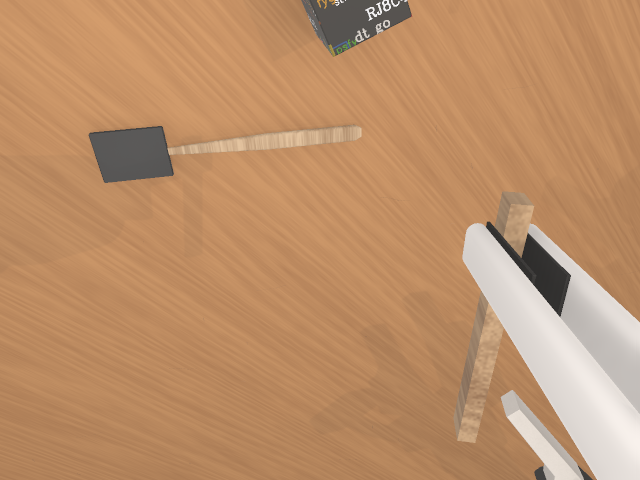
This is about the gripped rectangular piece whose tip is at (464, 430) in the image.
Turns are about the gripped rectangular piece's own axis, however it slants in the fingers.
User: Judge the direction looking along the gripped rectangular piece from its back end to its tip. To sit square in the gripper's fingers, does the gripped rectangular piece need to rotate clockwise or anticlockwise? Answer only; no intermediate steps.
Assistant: anticlockwise
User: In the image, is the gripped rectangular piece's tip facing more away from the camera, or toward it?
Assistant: away
